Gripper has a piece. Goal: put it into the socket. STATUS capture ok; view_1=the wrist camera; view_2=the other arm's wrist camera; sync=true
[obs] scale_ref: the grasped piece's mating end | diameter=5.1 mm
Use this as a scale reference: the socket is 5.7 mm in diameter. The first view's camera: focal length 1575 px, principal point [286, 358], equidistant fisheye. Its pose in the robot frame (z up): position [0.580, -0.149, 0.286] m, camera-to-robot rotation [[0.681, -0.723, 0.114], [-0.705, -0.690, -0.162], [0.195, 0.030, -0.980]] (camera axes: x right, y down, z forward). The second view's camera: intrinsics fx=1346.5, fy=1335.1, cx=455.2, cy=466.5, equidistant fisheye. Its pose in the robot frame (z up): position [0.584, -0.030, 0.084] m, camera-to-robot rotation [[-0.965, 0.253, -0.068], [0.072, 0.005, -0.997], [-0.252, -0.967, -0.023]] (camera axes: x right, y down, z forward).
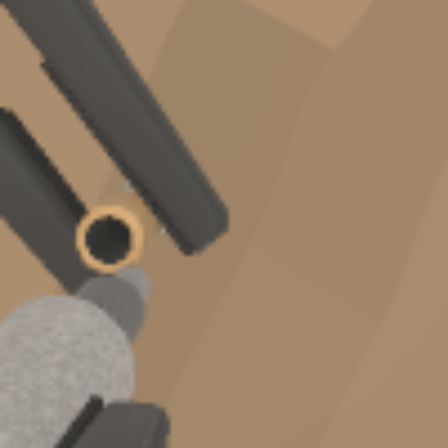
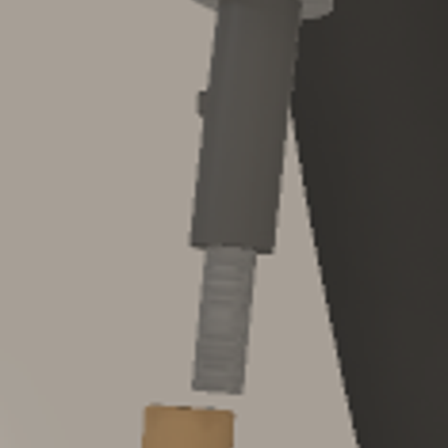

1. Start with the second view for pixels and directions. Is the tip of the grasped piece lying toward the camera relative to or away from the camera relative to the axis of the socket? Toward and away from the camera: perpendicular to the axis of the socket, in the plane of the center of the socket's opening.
Away

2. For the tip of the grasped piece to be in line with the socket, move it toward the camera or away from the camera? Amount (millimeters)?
Toward, 5.6 mm

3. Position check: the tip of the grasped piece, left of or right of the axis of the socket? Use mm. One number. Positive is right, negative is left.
2.5

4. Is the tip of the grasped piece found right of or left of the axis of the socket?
Right
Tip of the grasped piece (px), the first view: [130, 286]
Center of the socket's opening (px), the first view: [108, 239]
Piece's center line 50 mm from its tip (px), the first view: [38, 395]
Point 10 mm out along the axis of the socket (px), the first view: [93, 253]
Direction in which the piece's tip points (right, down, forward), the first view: [0.08, -0.25, 0.97]
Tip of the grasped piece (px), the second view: [217, 392]
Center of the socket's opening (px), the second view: [189, 407]
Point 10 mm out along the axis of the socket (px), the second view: [198, 301]
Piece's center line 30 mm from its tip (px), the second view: [248, 95]
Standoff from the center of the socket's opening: 1.6 mm
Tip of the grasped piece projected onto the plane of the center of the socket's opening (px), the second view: [216, 408]
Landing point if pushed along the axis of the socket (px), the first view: [132, 283]

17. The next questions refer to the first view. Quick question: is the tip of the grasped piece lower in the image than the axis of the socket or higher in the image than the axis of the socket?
Lower

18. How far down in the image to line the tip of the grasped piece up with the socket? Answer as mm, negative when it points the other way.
-5.5
